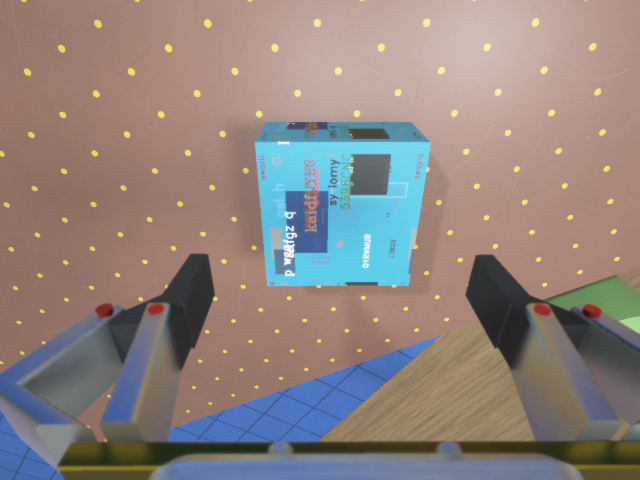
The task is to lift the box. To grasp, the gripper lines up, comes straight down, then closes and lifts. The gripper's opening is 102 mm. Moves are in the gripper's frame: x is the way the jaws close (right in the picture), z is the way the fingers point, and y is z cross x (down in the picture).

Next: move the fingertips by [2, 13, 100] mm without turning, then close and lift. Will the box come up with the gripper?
Yes.

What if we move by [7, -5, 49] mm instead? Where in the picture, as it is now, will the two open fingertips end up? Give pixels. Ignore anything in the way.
[248, 208] and [450, 209]
